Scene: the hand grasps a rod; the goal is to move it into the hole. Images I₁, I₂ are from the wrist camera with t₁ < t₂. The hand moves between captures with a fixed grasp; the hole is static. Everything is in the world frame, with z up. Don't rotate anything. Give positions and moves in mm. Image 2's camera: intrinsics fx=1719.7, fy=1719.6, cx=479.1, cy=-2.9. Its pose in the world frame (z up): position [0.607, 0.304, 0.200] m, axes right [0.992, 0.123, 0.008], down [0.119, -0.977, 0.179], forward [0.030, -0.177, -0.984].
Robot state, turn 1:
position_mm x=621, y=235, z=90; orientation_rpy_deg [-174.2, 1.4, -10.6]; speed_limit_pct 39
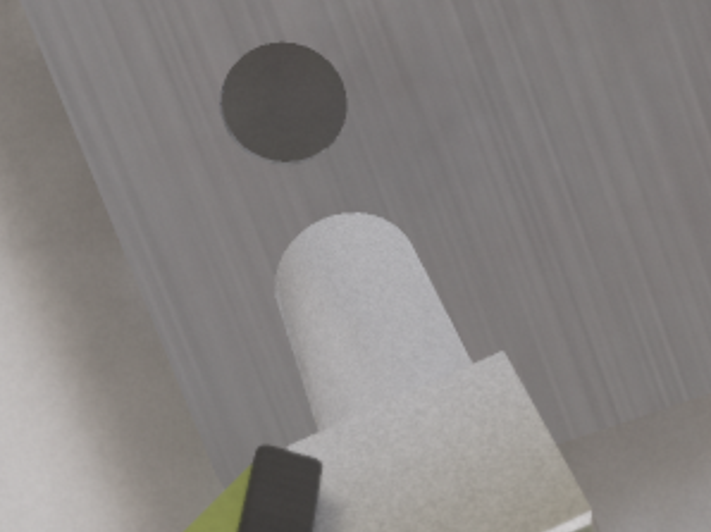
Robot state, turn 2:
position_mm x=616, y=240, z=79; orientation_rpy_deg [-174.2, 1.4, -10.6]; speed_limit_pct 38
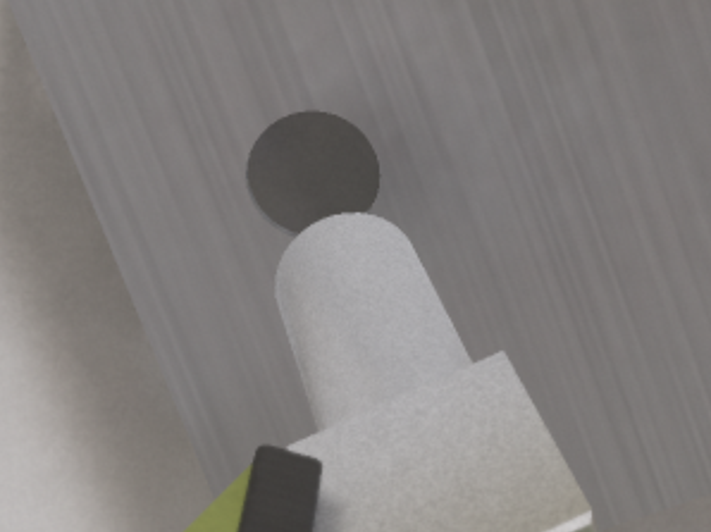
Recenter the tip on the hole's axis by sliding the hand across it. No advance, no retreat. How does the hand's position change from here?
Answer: x=-5, y=4, z=0
